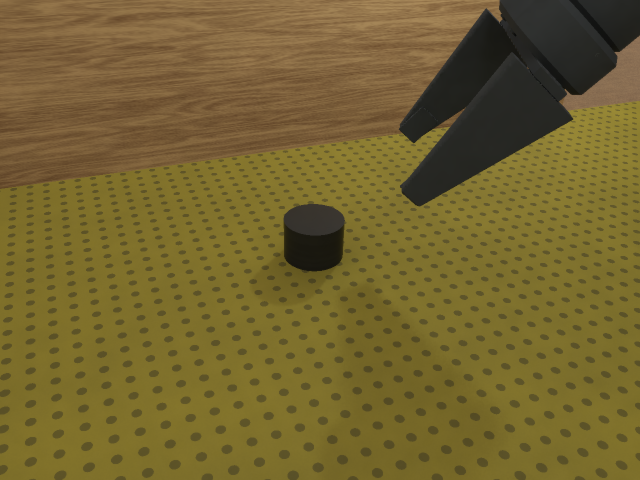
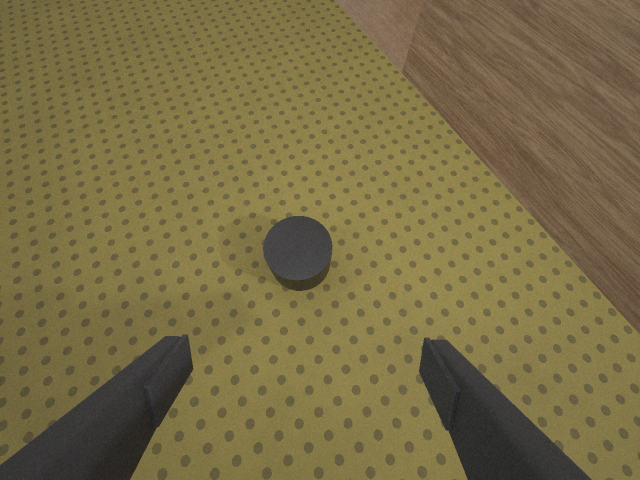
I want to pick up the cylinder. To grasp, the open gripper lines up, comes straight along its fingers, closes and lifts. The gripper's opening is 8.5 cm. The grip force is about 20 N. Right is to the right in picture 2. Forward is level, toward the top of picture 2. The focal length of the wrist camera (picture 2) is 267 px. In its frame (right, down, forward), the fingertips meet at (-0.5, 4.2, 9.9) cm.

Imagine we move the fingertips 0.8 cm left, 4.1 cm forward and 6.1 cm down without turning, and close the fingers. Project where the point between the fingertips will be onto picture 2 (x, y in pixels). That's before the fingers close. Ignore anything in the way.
(298, 282)

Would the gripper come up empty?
Yes

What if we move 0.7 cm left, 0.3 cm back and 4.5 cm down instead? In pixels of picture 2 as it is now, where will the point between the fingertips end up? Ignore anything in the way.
(295, 358)
